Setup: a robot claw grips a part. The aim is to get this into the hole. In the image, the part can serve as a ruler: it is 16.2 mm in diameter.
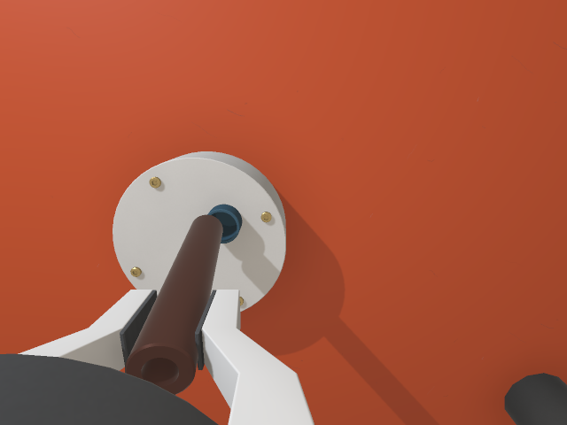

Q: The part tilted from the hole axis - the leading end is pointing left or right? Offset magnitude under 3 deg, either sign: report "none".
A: left
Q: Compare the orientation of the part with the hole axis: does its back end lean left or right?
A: right
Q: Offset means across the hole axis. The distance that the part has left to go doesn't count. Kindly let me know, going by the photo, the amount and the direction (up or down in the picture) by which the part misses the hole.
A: Up, 1.0 mm
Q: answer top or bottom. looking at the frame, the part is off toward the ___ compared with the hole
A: top
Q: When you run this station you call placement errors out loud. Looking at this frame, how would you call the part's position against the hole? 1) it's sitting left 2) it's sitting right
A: 1
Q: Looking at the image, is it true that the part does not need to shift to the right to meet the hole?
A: No
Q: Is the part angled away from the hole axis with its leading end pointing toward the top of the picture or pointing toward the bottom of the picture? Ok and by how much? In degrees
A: 1 deg up
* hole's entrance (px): (221, 226)
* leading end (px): (207, 229)
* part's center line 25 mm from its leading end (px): (200, 249)
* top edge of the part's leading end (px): (205, 214)
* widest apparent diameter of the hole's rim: 32 px
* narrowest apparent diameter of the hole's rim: 29 px
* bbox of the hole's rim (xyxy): [205, 211, 236, 241]
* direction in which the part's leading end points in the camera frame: [-0.11, -0.31, 0.94]
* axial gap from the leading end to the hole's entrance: 7.0 mm
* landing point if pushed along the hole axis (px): (210, 225)
